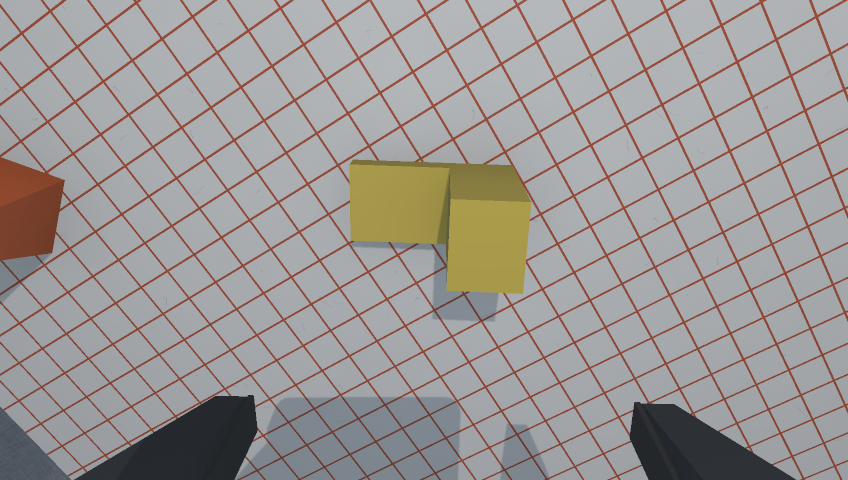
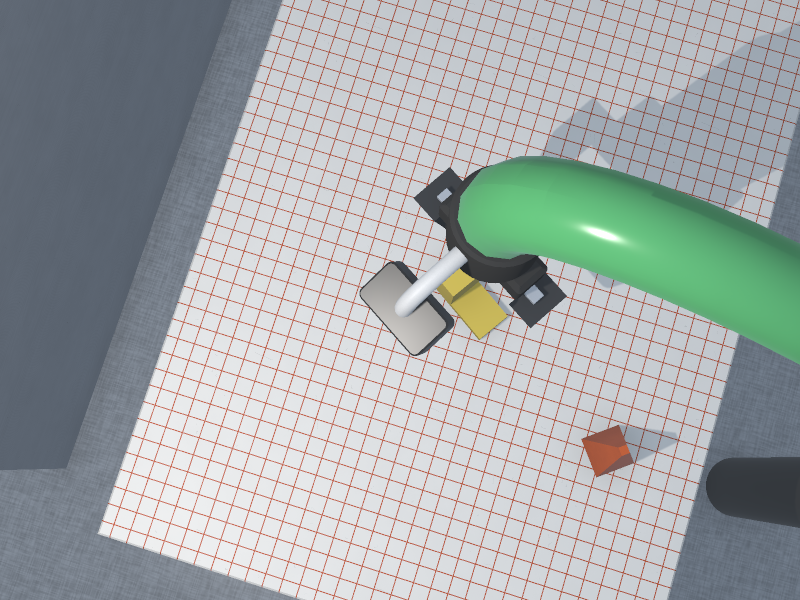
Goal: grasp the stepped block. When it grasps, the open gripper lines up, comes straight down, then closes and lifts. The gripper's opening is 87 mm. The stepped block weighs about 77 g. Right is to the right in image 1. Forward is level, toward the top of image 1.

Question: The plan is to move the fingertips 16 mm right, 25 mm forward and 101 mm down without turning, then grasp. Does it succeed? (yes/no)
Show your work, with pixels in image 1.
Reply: Open fingertips: (372, 197) and (602, 199)
Their height above the table: 55 mm
Way in: clear.
The fingers overlap it by 9 mm from their tips.
Width at the pads: 29 mm
Once gripped, the pads press on it head-on.
Weight: about 77 g
Center of mass: (464, 217), 18 mm horizontally from the middle of where it's gripped
The pads can hold that.
Answer: yes
